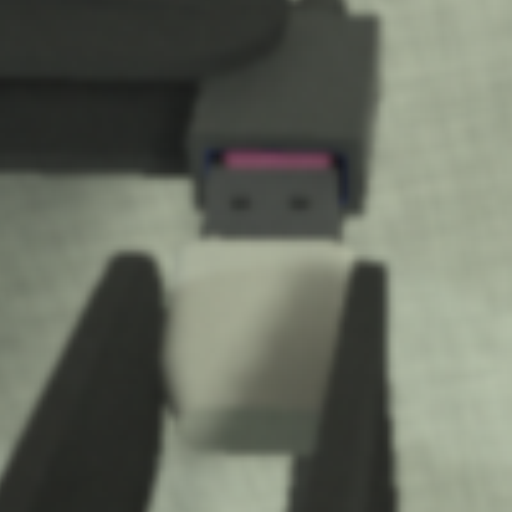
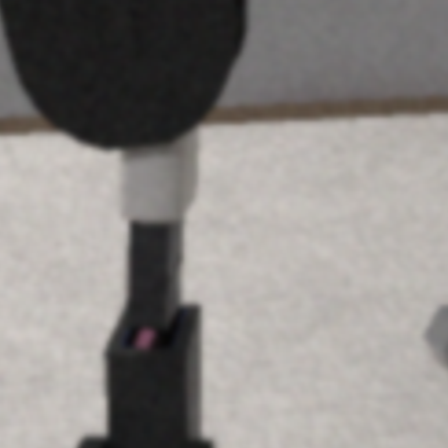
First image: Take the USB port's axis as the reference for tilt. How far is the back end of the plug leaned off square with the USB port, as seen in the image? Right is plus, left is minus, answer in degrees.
4°
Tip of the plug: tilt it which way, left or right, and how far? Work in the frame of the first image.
4° to the right
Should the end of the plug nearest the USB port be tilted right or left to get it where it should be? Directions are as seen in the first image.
right
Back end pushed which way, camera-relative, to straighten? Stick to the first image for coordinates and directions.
Toward the camera.
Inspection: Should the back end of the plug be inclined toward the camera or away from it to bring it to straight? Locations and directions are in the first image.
The back end should be inclined 2° toward the camera.
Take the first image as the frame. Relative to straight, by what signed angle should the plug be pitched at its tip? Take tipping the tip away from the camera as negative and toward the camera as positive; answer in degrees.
-2°
